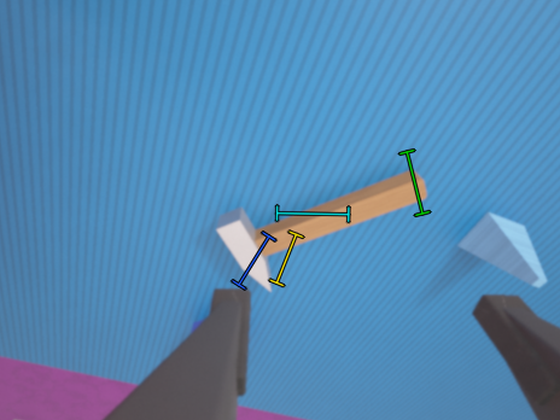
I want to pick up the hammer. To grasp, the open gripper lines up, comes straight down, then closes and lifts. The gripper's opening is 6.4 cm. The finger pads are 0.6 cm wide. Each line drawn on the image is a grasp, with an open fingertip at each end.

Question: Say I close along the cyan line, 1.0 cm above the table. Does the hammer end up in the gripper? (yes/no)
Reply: no
